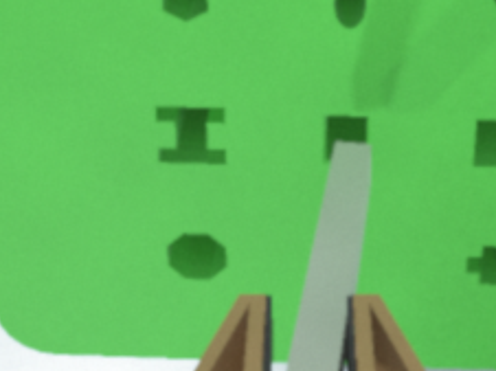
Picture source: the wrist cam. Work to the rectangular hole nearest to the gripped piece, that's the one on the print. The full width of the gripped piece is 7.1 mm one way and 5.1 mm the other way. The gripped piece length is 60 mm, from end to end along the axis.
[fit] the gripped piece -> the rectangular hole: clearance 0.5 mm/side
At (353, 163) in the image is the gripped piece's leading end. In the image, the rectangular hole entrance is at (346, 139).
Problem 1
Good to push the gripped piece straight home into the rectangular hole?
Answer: No. Swing the gripped piece's rear end 6 degrees right and 8 degrees away from the camera, pivoting on its leading end. Shift the gripped piece 1 mm left. Then slide it straight in.
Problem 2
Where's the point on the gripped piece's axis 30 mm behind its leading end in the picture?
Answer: (327, 307)
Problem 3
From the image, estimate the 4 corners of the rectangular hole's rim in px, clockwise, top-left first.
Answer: (326, 116), (368, 118), (366, 162), (325, 161)
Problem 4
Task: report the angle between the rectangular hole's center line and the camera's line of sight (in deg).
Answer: 38 degrees
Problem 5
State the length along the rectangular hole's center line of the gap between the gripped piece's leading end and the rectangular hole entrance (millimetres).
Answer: 5 mm
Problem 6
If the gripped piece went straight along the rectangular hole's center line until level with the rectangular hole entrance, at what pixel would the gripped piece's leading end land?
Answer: (353, 142)
